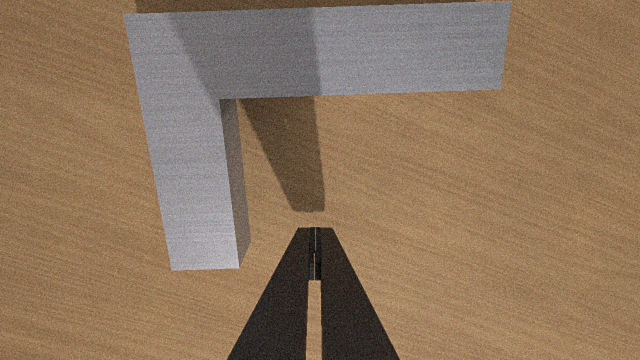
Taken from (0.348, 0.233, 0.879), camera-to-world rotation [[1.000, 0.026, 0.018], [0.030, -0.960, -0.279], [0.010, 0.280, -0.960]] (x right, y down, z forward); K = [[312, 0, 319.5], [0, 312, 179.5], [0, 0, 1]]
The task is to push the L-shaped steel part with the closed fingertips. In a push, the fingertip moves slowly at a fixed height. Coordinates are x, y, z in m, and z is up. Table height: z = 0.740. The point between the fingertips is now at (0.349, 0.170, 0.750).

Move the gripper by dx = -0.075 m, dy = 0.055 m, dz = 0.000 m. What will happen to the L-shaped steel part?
It slides, and turns clockwise by about 45° (seen from above).

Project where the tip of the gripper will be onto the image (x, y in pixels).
(129, 105)

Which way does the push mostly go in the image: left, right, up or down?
left

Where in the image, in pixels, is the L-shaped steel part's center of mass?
(276, 103)
